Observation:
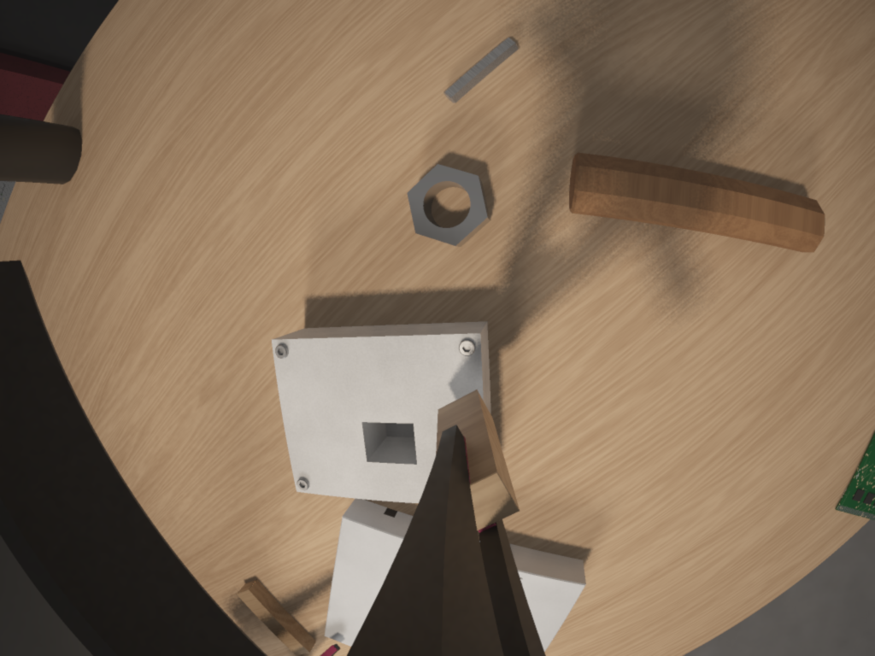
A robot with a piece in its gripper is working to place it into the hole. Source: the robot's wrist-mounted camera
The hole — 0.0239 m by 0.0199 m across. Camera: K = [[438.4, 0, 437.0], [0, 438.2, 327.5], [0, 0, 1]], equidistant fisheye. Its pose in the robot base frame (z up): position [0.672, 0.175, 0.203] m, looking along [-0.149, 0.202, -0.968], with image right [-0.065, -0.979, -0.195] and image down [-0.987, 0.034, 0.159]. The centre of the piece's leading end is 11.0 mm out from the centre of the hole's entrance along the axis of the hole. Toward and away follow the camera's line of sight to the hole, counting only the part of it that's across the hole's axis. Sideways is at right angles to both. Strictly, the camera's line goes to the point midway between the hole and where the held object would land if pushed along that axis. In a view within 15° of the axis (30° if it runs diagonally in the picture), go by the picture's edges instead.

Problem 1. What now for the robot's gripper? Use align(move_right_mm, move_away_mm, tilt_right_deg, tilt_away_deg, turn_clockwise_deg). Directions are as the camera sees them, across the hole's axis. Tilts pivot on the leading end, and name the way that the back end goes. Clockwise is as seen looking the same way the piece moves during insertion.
align(-20.7, 35.2, -9, 6, 25)
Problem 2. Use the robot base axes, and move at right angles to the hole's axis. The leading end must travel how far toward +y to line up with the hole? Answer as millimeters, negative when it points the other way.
36.2
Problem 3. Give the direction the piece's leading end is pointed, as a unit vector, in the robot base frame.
[0.00, 0.18, -0.98]
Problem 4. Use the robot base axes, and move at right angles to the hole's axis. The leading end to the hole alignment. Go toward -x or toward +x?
-x
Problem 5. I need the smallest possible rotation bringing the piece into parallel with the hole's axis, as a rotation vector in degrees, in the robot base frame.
[-10, 0, 0]
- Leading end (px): [465, 413]
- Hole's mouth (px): [389, 443]
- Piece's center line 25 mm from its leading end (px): [468, 438]
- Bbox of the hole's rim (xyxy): [361, 421, 417, 464]
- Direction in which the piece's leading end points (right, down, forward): [0.02, -0.15, 0.99]
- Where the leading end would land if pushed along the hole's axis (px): [468, 404]
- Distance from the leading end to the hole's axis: 40.8 mm
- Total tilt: 10°
